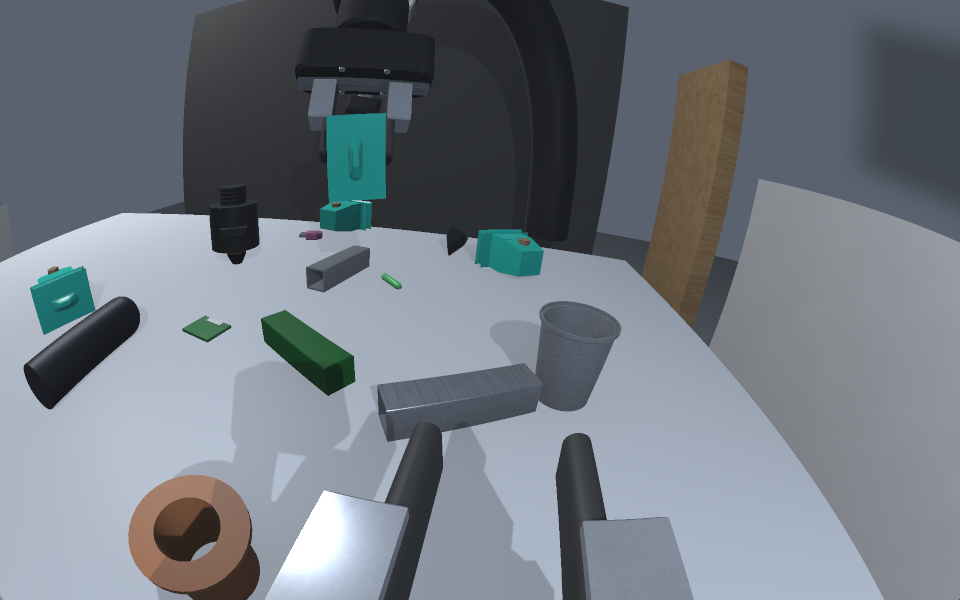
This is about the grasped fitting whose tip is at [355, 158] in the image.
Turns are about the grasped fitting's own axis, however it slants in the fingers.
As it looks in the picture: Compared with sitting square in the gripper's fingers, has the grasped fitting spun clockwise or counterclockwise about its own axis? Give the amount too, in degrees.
counterclockwise, 5 degrees
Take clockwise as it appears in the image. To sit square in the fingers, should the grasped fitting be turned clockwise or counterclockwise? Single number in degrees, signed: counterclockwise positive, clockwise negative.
-5
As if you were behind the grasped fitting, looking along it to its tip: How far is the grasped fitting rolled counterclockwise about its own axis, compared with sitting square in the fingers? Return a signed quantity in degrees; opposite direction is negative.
-5
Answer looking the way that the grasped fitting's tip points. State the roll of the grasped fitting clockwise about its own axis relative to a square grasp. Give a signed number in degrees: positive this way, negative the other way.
5
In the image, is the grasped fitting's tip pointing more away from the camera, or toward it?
toward
